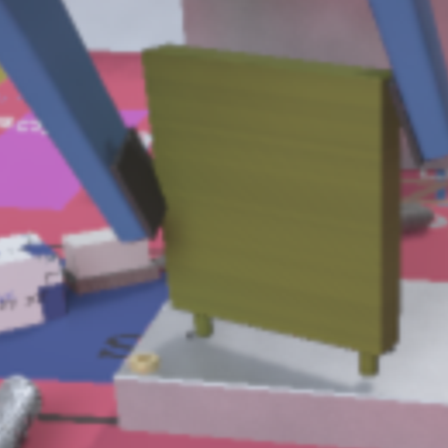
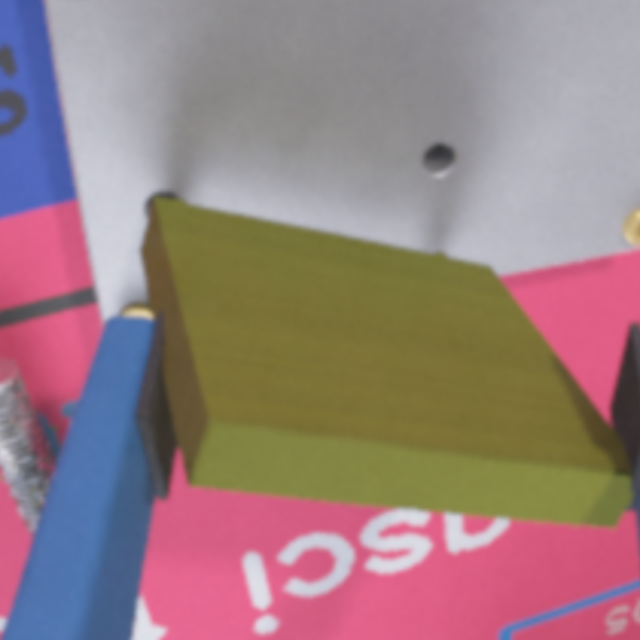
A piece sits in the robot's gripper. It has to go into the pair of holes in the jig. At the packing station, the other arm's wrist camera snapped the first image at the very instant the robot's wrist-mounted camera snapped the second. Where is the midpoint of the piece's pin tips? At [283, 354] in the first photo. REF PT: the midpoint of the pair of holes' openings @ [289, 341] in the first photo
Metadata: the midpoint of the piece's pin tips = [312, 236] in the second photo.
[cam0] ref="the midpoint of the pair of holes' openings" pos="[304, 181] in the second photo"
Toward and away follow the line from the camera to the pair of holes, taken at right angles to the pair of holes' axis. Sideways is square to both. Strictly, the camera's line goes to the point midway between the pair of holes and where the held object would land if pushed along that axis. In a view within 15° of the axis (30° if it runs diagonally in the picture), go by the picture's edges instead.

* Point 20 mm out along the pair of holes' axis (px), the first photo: [287, 258]
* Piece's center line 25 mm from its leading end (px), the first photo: [277, 245]
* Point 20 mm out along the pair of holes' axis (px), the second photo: [340, 241]
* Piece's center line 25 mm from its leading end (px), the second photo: [353, 317]
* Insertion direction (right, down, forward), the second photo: [-0.28, -0.53, 0.80]
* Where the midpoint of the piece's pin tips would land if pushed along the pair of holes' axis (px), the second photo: [310, 233]
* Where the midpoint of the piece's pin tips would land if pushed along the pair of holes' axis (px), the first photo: [283, 358]

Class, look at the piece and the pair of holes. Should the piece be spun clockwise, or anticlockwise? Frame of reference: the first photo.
anticlockwise

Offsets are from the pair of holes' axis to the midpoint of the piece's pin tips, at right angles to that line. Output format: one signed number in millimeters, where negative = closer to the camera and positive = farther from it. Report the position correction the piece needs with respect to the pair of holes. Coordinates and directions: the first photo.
9.0

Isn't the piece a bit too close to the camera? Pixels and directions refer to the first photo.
Yes

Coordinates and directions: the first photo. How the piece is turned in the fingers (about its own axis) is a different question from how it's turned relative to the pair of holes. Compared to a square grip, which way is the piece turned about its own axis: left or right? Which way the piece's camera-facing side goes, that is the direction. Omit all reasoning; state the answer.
Left

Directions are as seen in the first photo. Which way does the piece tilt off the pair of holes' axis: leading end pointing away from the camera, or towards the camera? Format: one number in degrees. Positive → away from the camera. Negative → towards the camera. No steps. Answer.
-1

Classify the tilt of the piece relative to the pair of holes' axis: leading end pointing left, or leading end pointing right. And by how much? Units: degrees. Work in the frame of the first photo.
2° right

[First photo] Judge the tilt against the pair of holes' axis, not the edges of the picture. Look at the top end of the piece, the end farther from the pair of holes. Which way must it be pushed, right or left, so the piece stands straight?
Right
